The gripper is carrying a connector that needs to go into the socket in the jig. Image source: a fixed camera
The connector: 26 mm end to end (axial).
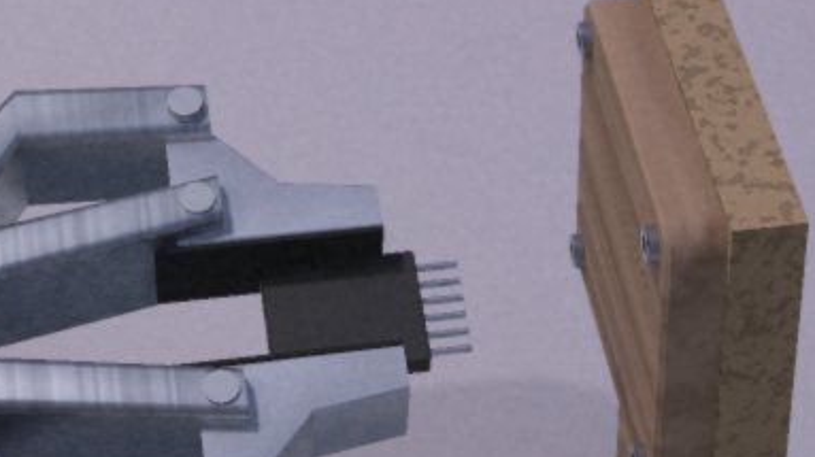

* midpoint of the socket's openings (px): (636, 256)
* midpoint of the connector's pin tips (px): (464, 305)
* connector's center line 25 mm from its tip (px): (272, 327)
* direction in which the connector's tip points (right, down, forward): [0.98, -0.10, 0.16]
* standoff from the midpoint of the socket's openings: 24 mm
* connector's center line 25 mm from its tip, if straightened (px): (272, 327)
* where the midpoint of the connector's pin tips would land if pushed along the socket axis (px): (643, 286)

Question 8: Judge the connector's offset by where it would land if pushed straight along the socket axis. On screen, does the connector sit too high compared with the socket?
No

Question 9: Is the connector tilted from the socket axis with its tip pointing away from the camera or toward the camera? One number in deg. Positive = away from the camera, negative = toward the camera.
0

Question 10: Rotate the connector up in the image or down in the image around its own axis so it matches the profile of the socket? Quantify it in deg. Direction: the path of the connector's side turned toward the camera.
up, 18 deg
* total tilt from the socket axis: 0 deg
